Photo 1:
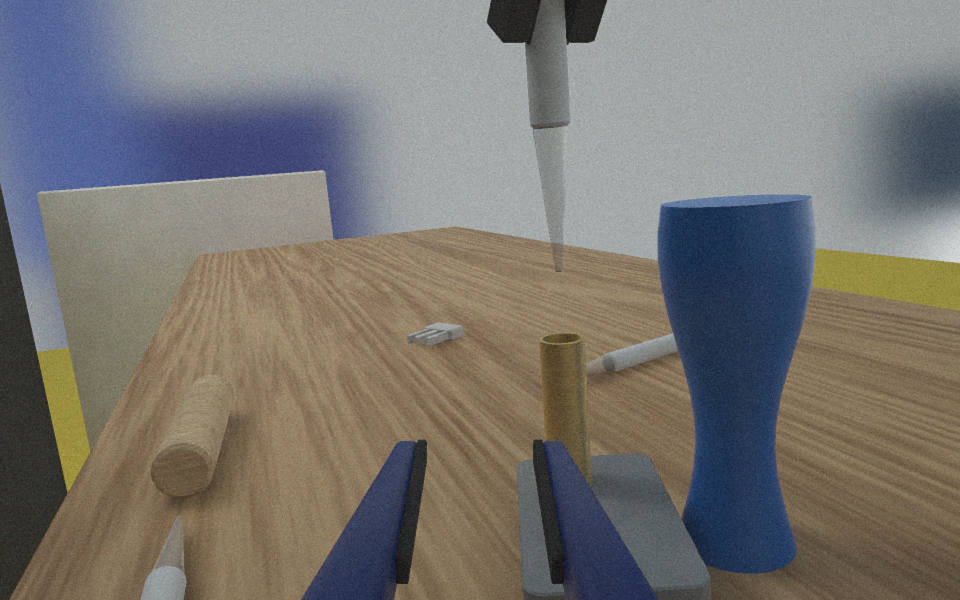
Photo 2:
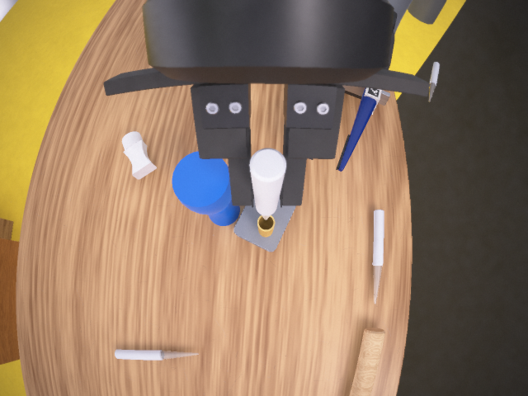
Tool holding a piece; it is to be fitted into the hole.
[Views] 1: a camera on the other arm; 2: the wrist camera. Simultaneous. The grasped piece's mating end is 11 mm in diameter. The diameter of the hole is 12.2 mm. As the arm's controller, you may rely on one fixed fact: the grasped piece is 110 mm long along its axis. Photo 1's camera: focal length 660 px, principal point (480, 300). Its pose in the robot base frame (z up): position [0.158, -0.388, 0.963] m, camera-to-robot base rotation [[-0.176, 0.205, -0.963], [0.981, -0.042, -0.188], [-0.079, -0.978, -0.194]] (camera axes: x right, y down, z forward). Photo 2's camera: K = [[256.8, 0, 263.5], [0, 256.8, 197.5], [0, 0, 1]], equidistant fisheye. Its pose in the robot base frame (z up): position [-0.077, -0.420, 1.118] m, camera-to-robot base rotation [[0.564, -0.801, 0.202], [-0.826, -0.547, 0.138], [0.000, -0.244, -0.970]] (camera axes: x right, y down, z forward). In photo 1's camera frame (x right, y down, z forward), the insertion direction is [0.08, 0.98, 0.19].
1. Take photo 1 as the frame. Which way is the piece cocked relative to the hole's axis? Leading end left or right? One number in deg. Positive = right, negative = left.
0
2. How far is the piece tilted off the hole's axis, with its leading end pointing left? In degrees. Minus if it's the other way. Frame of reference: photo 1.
0
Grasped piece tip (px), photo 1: (558, 271)
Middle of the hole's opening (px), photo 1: (561, 338)
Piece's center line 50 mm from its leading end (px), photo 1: (549, 108)
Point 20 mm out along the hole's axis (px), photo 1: (558, 277)
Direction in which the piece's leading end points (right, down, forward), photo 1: [0.08, 0.98, 0.19]
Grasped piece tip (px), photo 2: (265, 218)
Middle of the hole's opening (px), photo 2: (266, 222)
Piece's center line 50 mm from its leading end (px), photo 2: (266, 203)
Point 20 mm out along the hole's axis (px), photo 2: (266, 218)
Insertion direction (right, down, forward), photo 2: [0.00, 0.24, 0.97]
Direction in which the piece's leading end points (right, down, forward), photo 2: [0.00, 0.24, 0.97]
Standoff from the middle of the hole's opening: 21.8 mm
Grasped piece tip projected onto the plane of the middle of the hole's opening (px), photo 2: (265, 222)
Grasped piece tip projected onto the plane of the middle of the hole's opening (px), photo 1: (562, 337)
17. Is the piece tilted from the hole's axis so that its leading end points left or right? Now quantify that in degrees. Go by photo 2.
0 degrees
